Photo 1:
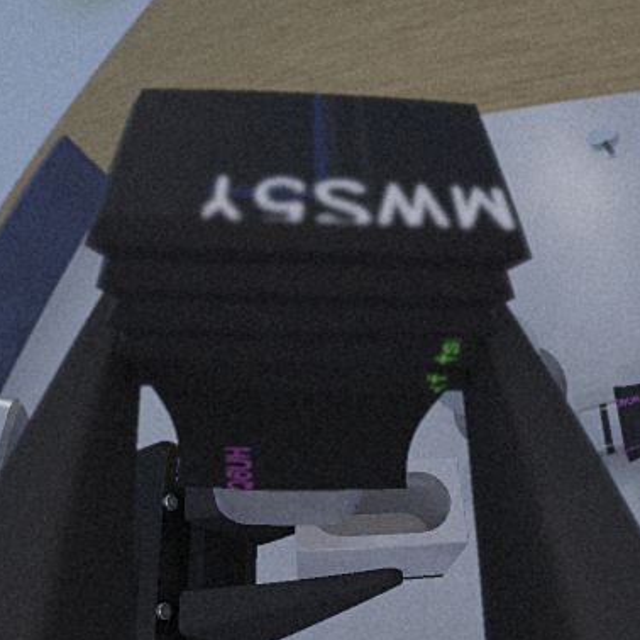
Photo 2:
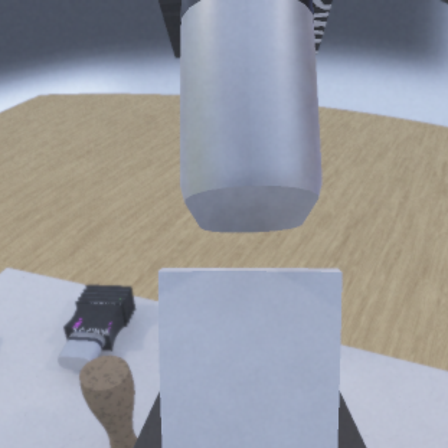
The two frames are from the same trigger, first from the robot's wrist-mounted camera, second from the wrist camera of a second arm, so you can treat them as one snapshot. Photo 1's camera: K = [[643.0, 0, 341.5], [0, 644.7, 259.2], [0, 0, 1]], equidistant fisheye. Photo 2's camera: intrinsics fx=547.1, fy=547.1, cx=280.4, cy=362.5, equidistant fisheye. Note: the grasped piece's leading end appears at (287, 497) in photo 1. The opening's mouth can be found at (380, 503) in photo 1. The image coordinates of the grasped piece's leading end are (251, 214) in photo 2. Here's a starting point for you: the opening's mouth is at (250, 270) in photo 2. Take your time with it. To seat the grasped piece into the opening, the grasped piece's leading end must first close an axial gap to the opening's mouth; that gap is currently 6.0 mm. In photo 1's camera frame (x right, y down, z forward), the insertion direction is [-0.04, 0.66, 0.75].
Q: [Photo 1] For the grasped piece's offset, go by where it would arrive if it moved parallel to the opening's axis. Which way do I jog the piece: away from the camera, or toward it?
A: away
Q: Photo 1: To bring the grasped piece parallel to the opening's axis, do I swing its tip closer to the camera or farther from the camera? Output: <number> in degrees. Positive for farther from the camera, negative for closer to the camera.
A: 3
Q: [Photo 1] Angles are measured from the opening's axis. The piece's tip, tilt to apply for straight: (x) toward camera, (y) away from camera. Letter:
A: y
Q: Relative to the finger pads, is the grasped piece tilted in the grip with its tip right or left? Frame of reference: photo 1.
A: Left
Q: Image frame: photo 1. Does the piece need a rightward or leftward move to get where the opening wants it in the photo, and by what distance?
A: Rightward, 20.7 mm
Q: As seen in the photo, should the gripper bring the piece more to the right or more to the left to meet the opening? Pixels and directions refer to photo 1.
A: It should bring it more to the right.
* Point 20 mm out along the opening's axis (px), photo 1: (390, 469)
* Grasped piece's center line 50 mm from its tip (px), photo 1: (295, 369)
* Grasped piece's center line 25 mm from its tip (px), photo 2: (246, 19)
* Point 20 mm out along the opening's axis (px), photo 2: (251, 140)
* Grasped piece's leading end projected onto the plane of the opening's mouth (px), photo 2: (251, 267)
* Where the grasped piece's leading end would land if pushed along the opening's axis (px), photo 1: (287, 506)
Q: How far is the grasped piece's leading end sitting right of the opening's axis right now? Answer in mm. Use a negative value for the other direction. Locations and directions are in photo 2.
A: 0.1
